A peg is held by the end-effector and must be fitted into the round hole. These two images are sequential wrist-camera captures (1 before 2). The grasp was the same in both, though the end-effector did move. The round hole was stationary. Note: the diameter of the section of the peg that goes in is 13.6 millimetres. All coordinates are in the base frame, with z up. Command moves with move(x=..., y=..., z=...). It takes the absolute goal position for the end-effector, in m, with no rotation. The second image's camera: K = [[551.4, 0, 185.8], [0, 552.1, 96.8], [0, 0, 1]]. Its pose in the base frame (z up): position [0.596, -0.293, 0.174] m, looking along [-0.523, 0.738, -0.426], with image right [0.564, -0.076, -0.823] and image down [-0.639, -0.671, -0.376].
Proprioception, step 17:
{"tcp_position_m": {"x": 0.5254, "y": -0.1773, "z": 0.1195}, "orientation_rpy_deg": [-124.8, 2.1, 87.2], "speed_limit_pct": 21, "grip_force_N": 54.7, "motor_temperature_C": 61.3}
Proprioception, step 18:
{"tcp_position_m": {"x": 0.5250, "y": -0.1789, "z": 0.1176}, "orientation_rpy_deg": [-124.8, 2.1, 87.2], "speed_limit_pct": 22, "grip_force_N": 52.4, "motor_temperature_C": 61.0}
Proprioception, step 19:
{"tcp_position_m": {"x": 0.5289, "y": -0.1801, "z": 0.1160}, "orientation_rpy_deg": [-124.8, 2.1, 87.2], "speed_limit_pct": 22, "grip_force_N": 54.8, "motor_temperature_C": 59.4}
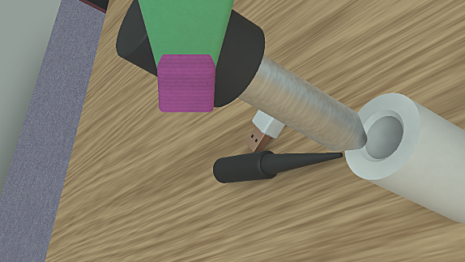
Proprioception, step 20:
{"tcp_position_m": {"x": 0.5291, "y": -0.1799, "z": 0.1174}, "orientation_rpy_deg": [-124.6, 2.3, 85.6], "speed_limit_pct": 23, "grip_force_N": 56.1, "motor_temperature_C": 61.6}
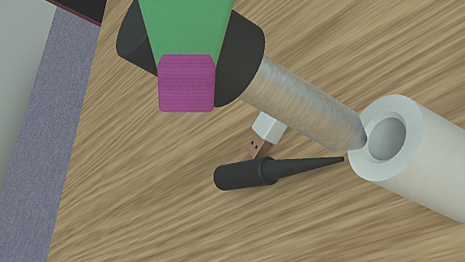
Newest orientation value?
[-124.6, 2.3, 85.6]
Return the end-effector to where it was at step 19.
move(x=0.5289, y=-0.1801, z=0.1160)
